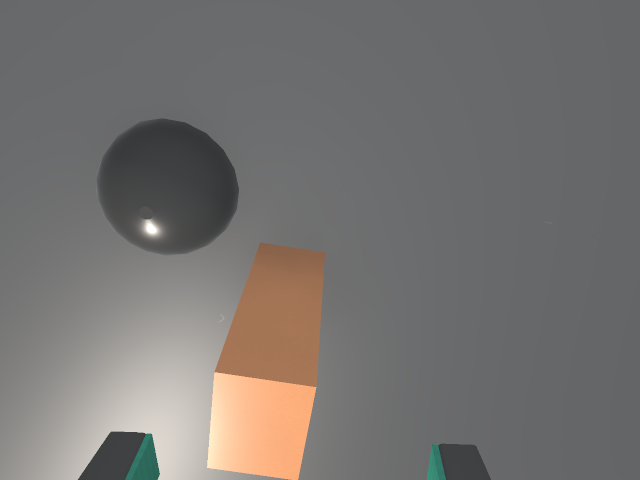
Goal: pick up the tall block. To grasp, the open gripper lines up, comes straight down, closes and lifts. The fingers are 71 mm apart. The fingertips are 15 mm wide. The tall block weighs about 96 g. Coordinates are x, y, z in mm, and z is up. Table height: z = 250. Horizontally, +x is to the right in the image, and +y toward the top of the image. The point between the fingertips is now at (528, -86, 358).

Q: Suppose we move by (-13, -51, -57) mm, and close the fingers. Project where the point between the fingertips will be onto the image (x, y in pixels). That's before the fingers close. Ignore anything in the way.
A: (275, 427)

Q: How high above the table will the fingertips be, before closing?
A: 50 mm

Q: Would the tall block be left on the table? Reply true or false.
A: true

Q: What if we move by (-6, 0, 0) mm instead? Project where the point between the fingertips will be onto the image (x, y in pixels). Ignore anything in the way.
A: (268, 458)

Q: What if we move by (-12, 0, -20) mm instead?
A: (258, 402)
